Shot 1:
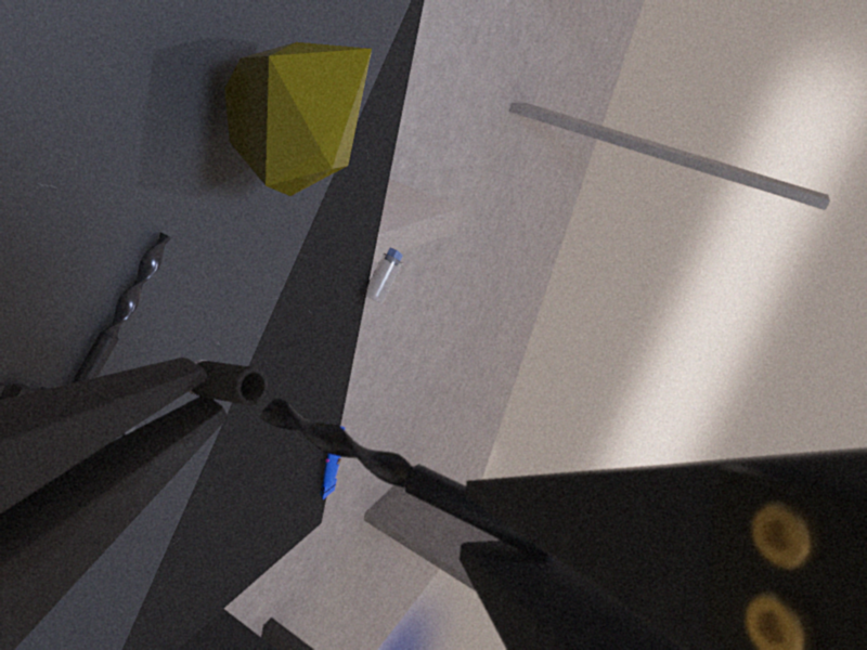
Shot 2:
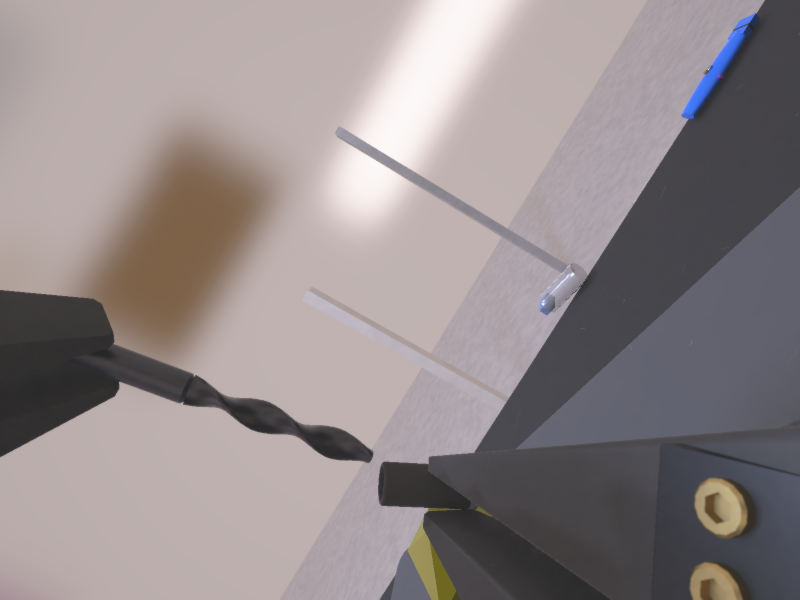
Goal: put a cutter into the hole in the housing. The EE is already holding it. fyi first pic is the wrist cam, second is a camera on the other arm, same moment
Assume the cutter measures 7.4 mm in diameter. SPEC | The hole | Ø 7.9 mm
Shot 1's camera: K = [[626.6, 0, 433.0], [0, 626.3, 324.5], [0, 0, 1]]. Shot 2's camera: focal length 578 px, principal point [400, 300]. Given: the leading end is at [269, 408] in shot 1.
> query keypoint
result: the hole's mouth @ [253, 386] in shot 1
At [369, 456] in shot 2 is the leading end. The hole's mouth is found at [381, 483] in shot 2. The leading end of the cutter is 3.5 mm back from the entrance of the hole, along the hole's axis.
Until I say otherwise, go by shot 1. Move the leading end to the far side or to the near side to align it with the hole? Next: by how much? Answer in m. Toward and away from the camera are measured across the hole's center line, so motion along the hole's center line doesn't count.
0.004 m to the near side

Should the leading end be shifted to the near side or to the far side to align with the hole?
Near side

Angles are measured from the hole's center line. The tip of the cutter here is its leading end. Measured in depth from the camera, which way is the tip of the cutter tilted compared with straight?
Toward the camera

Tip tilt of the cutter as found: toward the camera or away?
As found, the tip is tilted 12° toward the camera.

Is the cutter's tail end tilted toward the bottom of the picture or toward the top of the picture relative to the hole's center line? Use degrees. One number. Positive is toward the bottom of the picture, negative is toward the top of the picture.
12

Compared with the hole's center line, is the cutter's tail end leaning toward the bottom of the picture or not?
Yes

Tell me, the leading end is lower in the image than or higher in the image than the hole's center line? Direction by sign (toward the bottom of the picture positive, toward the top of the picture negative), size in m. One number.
0.005

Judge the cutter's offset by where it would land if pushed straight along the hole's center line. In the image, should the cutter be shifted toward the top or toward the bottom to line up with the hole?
Toward the top

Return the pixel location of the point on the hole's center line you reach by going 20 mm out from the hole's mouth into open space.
[305, 395]

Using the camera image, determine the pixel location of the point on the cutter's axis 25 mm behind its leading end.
[343, 444]

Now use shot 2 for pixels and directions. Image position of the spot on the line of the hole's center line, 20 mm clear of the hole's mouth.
[298, 479]

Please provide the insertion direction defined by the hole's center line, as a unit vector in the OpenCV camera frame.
[0.98, 0.10, 0.16]

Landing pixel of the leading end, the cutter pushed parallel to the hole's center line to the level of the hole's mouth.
[383, 457]

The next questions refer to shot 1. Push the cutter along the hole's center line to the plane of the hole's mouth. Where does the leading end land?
[261, 406]

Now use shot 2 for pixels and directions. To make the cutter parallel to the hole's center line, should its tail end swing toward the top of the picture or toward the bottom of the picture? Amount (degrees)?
16° down

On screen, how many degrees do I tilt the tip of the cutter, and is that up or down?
16°, up
